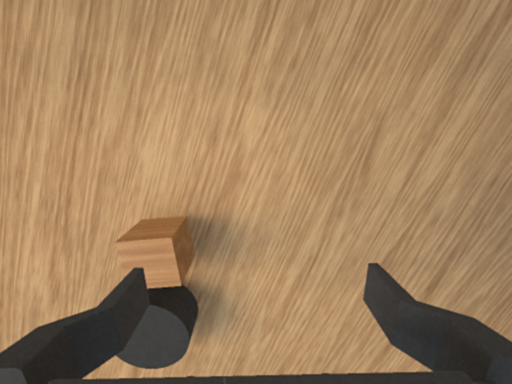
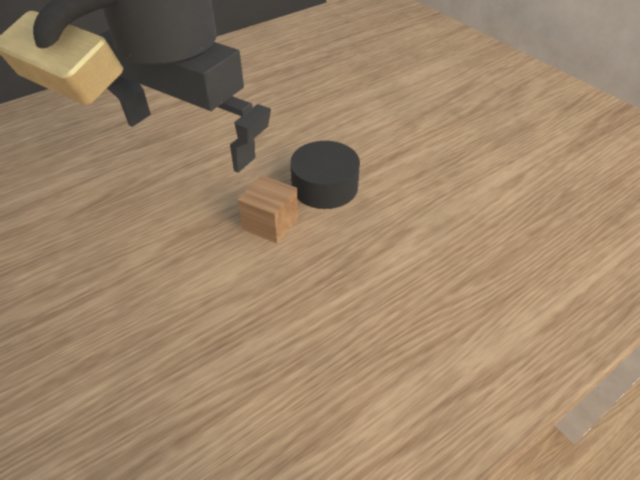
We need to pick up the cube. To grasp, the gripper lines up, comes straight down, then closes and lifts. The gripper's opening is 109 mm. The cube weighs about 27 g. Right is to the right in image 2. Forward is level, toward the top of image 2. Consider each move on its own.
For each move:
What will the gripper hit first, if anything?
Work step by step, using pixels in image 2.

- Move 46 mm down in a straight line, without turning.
Path of the gripper's tip: (189, 140) to (199, 183)
Height above the table: 68 mm to 23 mm
After 34 mm, a finger hits the cube at (255, 187).
Answer: The cube

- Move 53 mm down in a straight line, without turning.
Path of the gripper's tip: (189, 140) to (200, 189)
Height above the table: 68 mm to 15 mm
After 34 mm, a finger hits the cube at (255, 187).
Answer: The cube

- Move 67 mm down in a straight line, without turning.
Path of the gripper's tip: (189, 140) to (203, 200)
Height above the table: 68 mm to 1 mm
After 33 mm, a finger hits the cube at (255, 186).
Answer: The cube
